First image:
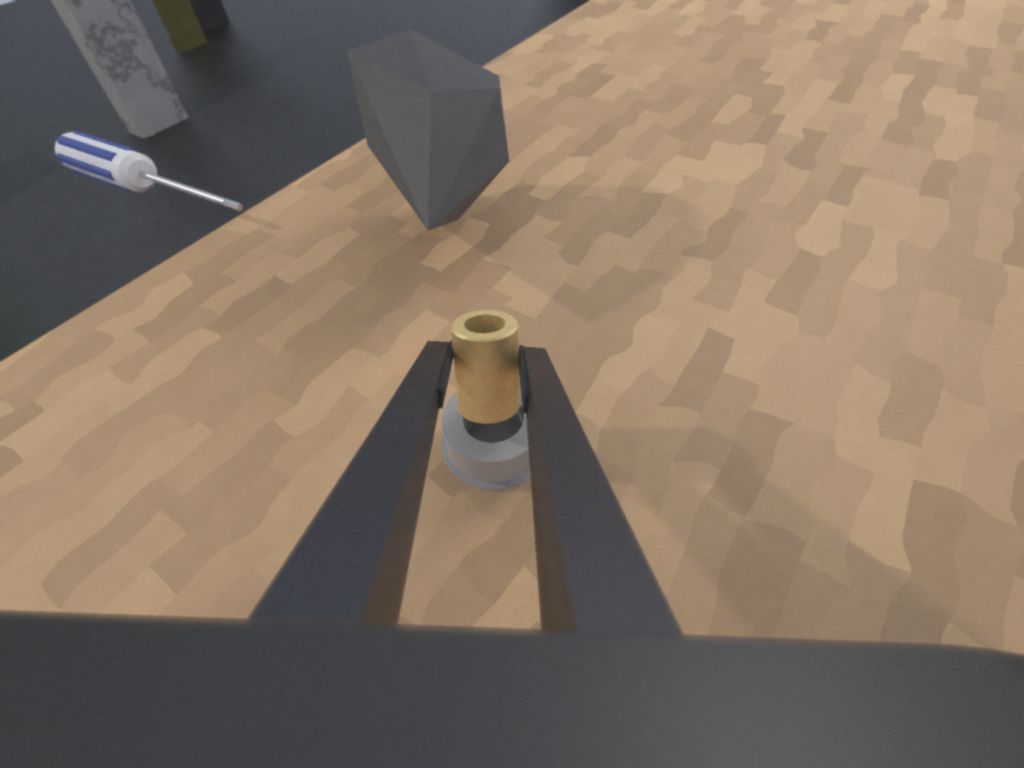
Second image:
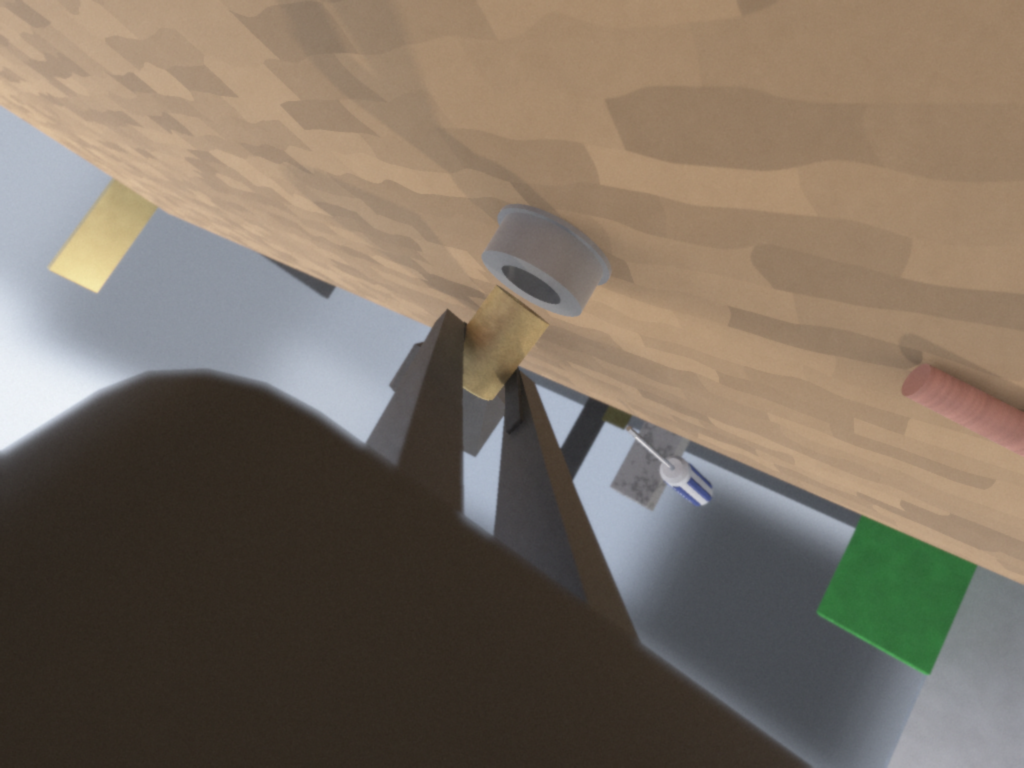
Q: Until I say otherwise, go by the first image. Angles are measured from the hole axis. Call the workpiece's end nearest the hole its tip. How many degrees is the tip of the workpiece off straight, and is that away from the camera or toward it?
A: 18°, toward the camera
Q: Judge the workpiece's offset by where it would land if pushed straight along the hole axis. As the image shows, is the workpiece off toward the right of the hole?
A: No
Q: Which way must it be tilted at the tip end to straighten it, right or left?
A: right
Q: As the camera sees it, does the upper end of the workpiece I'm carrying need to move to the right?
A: No
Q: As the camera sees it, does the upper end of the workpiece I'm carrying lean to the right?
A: Yes
